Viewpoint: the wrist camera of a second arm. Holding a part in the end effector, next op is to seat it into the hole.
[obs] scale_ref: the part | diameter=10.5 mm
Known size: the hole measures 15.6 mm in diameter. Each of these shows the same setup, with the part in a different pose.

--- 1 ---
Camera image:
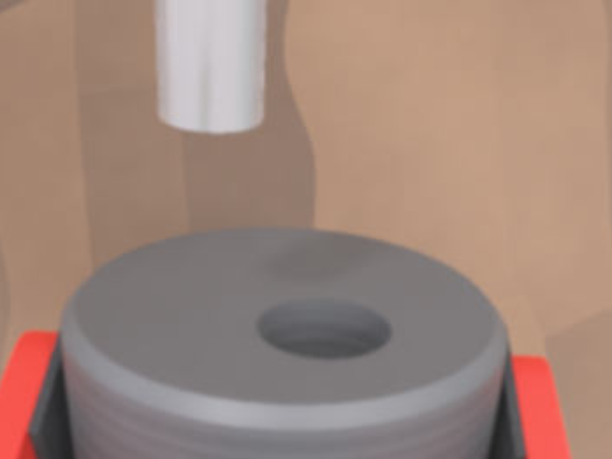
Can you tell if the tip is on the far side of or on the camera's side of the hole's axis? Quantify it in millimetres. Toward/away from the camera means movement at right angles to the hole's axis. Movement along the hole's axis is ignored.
Far side, 2 mm
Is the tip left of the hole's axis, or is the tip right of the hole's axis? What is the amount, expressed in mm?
Left, 13 mm

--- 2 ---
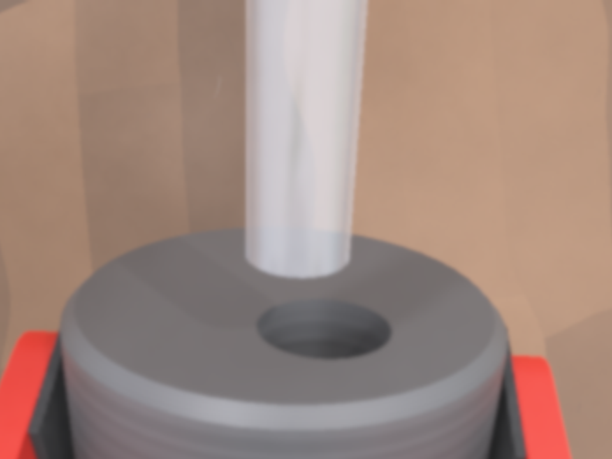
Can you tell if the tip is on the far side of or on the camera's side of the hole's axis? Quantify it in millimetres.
Camera's side, 7 mm
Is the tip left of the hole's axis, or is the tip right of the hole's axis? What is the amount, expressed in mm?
Left, 3 mm

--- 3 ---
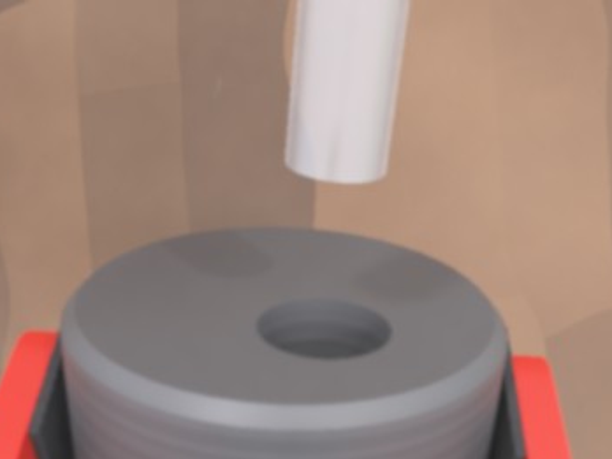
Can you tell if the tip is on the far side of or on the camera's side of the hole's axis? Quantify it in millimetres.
0 mm
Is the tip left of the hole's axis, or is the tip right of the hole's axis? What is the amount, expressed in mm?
0 mm

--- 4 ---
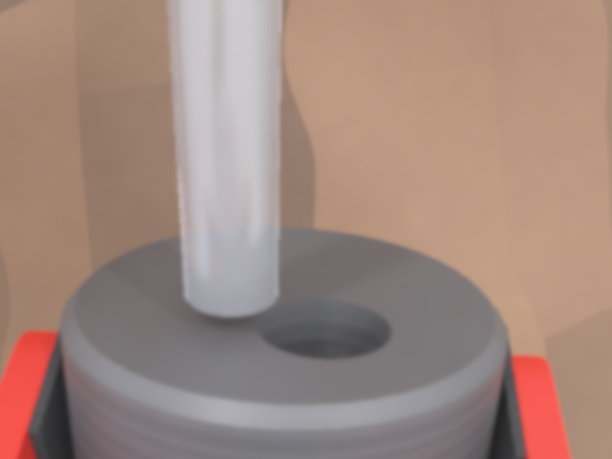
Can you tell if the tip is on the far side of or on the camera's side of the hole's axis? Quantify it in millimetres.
Far side, 2 mm
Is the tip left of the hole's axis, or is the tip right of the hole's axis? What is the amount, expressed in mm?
Left, 11 mm

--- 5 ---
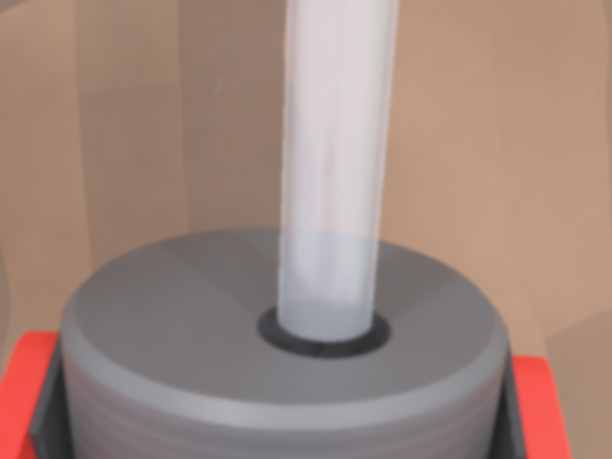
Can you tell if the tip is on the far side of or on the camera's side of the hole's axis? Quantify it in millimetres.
0 mm
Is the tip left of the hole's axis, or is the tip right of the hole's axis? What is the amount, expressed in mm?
0 mm

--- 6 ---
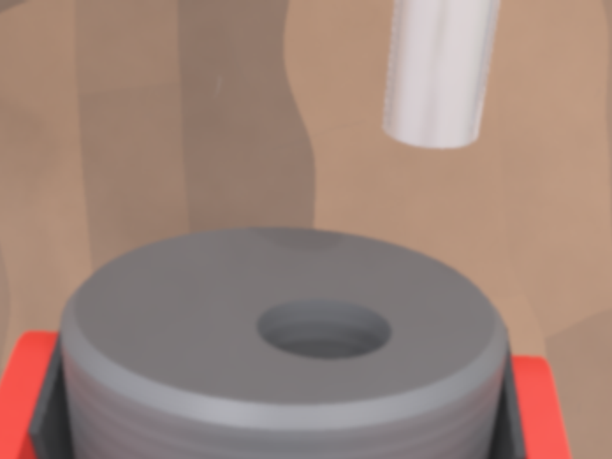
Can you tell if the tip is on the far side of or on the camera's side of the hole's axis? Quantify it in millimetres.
Far side, 9 mm
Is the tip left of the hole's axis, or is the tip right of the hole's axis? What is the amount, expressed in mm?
Right, 10 mm

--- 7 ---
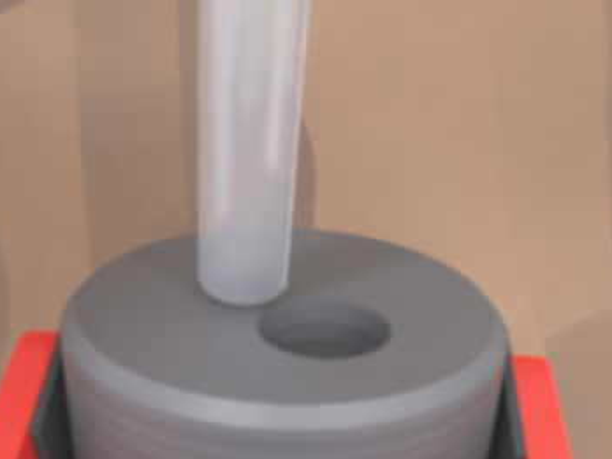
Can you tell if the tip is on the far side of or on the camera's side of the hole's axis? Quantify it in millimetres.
Far side, 9 mm
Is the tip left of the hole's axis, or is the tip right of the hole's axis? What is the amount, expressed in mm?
Left, 10 mm

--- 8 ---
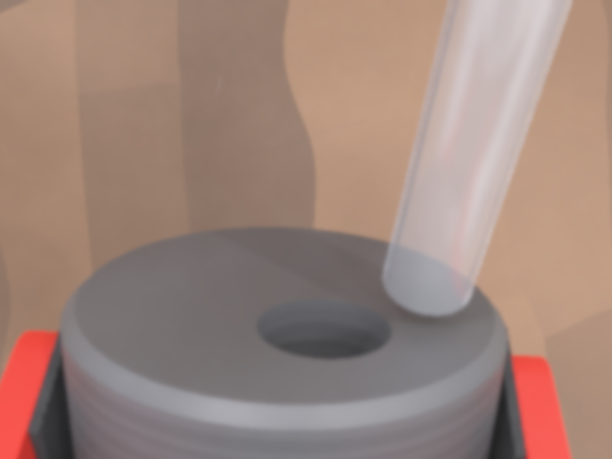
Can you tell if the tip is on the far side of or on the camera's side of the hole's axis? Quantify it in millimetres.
Far side, 6 mm
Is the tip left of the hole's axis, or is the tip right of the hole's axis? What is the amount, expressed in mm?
Right, 11 mm
